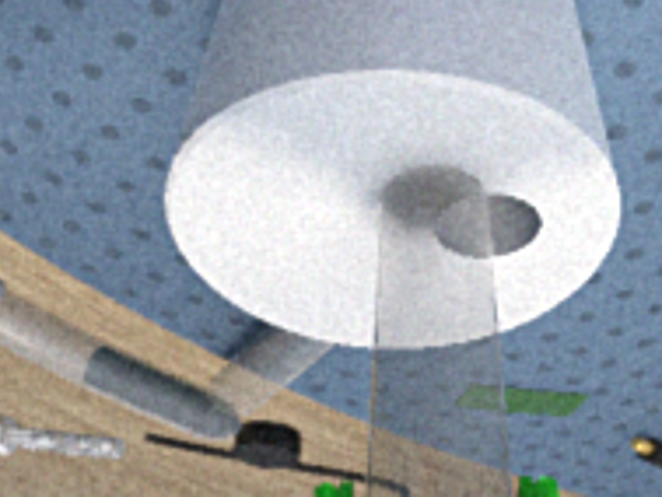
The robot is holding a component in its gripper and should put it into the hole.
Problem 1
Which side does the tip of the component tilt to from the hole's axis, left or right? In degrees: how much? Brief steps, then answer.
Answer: Tip at (433, 198)
50 mm back along its center line: (438, 448)
If it were straight, that would be at (436, 453)
The difference has a component of 2.6 px right
At about 7.62 px/mm, that's 2.6 / 7.62 = 0.3 mm
Its back end leans asin(0.3 / 50) = 0° that way
Answer: 0°

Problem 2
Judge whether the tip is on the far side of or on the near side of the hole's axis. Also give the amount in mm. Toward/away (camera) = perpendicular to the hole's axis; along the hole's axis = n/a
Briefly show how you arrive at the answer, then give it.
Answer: Tip at (433, 198), hole at (488, 227)
Gap along the axis ≈ 0.4 mm
Pushed straight in, it lands at (433, 196)
Its miss has a component of 34.2 px to the near side
Scale that way ≈ 3.5 px/mm
Offset = 34.2 / 3.5 = 9.8 mm
Answer: near side, 9.8 mm

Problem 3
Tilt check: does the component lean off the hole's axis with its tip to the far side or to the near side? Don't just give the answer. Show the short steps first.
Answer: If it were straight, the component would be seen about 49° from end-on
It's seen about 47° from end-on
Its back end leans 49 - 47 = 2° to the near side, so its tip points to the far side
Answer: far side
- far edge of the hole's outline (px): (489, 258)
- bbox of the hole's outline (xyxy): [434, 194, 542, 258]
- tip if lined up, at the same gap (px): (488, 229)
